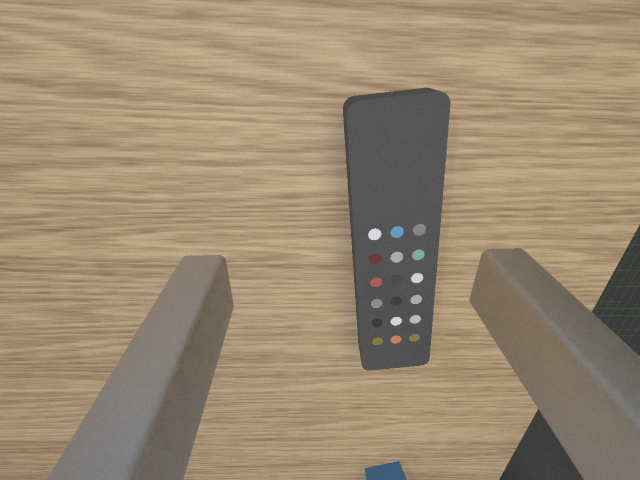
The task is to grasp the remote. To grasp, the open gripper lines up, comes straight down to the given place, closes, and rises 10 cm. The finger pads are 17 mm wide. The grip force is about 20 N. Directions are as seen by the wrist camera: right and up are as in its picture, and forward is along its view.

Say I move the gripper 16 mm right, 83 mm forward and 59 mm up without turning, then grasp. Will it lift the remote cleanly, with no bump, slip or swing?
No

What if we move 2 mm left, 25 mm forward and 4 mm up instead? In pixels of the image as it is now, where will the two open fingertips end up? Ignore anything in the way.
[246, 261] and [433, 257]

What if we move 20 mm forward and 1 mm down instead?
[248, 277] and [444, 272]

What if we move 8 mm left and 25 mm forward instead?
[226, 273] and [415, 268]

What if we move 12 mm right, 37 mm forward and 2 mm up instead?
[292, 264] and [461, 260]

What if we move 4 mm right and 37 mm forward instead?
[269, 269] and [438, 265]
